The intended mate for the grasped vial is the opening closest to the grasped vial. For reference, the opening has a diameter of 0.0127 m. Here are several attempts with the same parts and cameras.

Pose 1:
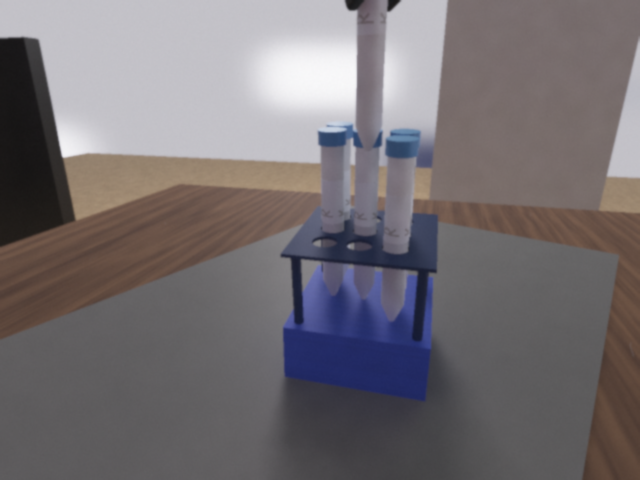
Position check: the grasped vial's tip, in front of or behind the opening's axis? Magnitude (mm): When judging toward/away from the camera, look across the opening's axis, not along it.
Behind, 1.5 mm
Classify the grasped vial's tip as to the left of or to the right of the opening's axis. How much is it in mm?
Right, 2.8 mm

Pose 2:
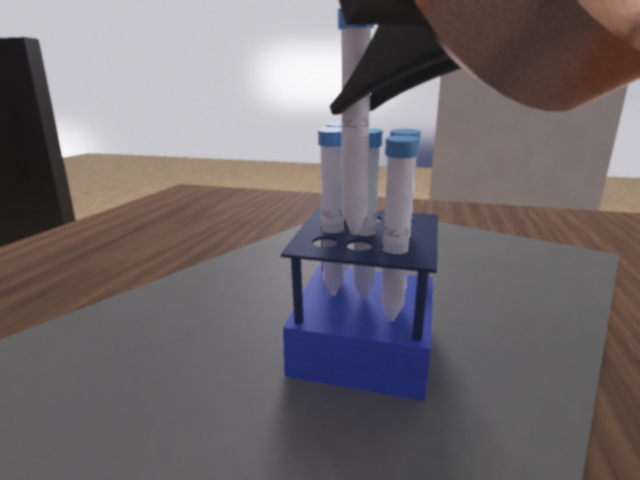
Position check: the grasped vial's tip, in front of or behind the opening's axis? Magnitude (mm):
In front, 3.6 mm
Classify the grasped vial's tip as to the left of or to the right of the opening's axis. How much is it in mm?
Left, 2.4 mm

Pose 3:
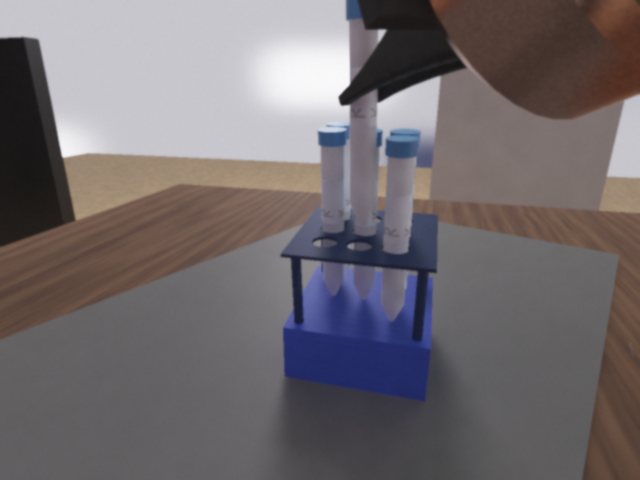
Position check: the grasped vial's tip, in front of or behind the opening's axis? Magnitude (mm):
In front, 1.6 mm
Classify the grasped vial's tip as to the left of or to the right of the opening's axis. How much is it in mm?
Right, 1.3 mm

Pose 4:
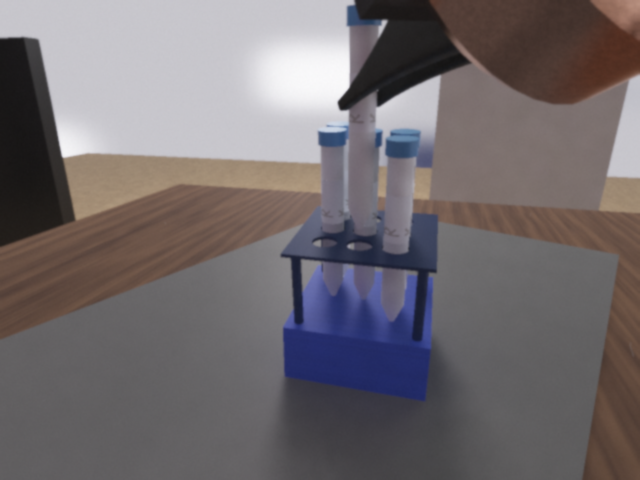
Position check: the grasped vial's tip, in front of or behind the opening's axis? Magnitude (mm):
0.0 mm
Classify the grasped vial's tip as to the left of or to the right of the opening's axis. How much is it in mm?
0.0 mm

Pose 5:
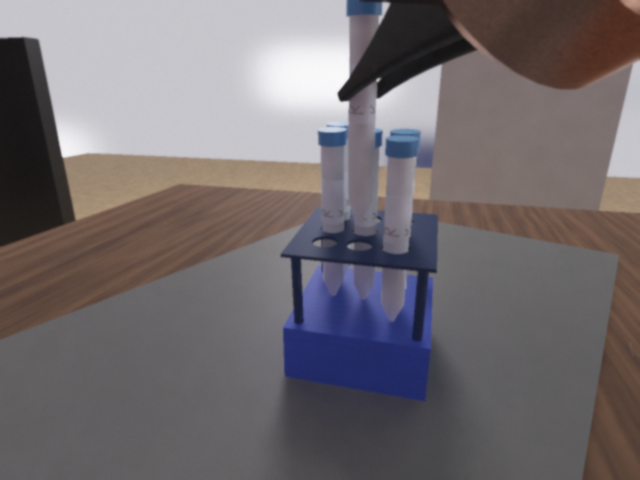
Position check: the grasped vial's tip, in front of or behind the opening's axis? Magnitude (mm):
0.0 mm
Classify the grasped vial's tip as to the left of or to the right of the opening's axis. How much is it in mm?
Left, 0.1 mm
